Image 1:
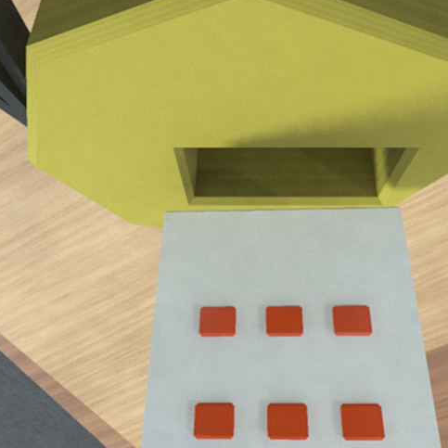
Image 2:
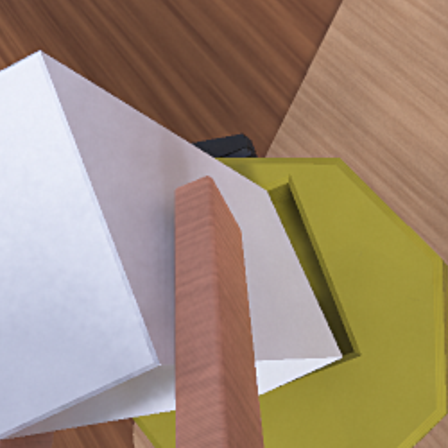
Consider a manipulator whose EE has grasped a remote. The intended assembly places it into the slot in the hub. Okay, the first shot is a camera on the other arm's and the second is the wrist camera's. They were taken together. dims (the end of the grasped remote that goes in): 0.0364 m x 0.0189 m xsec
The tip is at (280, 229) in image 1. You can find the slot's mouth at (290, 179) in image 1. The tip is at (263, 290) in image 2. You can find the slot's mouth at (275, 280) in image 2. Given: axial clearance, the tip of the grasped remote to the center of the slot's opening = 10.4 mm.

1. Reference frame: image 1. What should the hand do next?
Twist the remote 4° clockwise, as seen from its rear end. Shift the remote 2.2 mm right and 1.4 mm away from the camera. Then slide it straight in.
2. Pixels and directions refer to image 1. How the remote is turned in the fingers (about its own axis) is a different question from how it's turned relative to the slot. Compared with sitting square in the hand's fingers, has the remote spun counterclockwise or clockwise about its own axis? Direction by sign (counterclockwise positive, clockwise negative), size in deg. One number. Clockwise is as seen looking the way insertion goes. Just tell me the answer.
4
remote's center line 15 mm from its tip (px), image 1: (283, 319)
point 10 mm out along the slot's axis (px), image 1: (293, 230)
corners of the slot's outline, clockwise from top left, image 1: (181, 151), (409, 151), (378, 202), (194, 202)
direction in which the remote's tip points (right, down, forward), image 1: [0.01, -0.88, 0.48]
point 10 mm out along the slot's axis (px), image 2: (265, 277)
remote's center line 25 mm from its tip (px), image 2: (233, 283)
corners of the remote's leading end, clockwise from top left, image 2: (191, 229), (266, 193), (340, 356), (259, 392)
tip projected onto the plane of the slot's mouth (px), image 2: (274, 293)
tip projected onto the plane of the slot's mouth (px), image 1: (278, 176)
